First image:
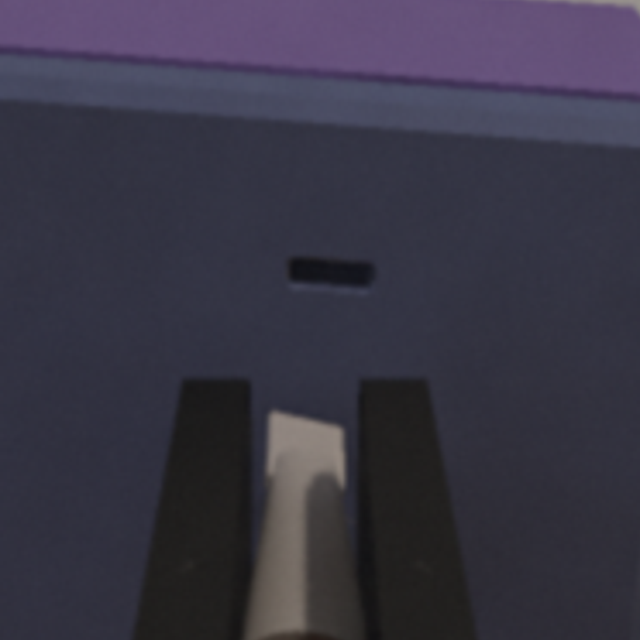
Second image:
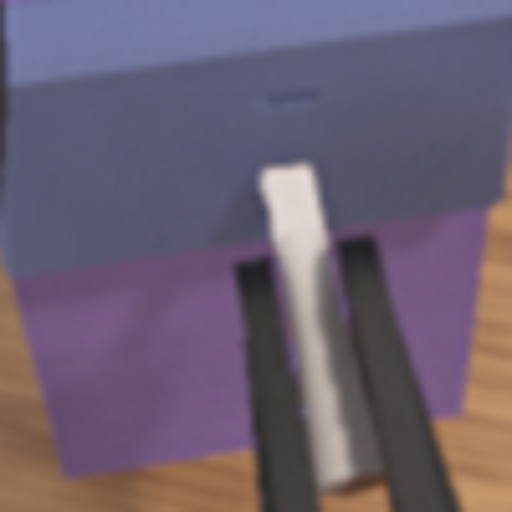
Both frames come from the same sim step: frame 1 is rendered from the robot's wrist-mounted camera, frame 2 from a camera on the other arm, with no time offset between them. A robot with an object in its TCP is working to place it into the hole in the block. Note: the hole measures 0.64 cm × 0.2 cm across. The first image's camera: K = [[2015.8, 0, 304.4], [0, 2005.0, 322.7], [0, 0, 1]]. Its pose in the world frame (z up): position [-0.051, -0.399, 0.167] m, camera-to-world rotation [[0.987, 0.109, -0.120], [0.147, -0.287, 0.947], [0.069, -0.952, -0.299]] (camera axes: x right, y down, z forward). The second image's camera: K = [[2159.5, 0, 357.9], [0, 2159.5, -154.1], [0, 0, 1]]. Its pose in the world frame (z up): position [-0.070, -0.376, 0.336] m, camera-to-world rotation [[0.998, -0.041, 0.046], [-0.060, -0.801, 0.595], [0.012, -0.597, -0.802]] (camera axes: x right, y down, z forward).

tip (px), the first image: (304, 426)
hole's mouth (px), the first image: (330, 274)
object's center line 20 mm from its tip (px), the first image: (304, 547)
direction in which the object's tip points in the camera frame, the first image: [0.00, -0.36, 0.93]
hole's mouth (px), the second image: (290, 100)
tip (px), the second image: (285, 170)
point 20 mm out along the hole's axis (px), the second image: (318, 262)
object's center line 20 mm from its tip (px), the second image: (320, 333)
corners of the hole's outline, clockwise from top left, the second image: (261, 100), (318, 92), (318, 101), (262, 109)
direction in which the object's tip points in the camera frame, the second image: [-0.21, -0.82, 0.53]
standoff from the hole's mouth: 3 mm
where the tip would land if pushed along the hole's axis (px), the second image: (282, 151)
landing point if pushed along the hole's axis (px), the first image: (306, 415)
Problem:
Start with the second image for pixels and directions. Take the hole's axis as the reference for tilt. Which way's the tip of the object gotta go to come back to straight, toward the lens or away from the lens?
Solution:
Away
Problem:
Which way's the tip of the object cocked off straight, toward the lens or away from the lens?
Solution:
Toward
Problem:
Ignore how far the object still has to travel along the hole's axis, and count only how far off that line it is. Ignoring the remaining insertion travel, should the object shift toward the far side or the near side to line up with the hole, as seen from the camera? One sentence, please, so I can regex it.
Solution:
It should shift toward the near side.
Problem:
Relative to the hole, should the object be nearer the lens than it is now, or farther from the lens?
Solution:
Nearer
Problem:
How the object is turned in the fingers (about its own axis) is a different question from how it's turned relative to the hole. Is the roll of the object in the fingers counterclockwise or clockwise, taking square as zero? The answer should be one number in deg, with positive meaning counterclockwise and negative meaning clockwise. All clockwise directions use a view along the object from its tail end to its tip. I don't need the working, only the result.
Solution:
-15
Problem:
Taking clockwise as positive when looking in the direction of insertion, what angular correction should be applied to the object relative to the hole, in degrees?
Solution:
-11°
